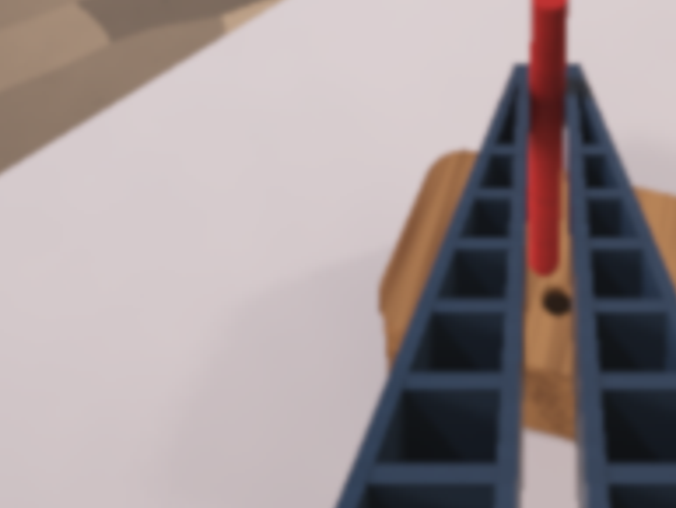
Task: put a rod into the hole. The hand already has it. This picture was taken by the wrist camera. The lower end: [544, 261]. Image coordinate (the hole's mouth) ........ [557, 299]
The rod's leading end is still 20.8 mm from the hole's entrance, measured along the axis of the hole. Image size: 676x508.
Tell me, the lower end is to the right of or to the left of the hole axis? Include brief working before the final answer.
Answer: Lower end at [544, 261], hole at [557, 299]
Gap along the axis ≈ 20.8 mm
Pushed straight in, it lands at [541, 326]
Its miss has a component of 15.1 px to the left
Scale that way ≈ 4.83 px/mm
Offset = 15.1 / 4.83 = 3.1 mm
So: left

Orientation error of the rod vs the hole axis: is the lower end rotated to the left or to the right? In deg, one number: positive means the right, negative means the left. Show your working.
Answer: Lower end at [544, 261]
50 mm back along its center line: [547, 92]
If it were straight, that would be at [554, 73]
The difference has a component of 5.1 px to the left
At about 5.97 px/mm, that's 5.1 / 5.97 = 0.9 mm
Its tail end leans asin(0.9 / 50) = 1° that way, so its lower end points to the right
So: 1

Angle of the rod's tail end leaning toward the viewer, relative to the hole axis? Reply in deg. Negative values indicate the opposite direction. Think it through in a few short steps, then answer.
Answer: If it were straight, the rod would be seen about 35° from end-on
It's seen about 30° from end-on
Its tail end leans 35 - 30 = 5° toward the viewer, so its lower end points away from the viewer
So: 5

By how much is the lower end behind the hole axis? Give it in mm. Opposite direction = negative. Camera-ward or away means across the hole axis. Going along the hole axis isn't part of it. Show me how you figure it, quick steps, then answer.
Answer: Lower end at [544, 261], hole at [557, 299]
Gap along the axis ≈ 20.8 mm
Pushed straight in, it lands at [541, 326]
Its miss has a component of 27.8 px toward the viewer
Scale that way ≈ 4.59 px/mm
Offset = 27.8 / 4.59 = 6.1 mm
So: -6.1
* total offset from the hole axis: 6.8 mm
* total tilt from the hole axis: 5 deg
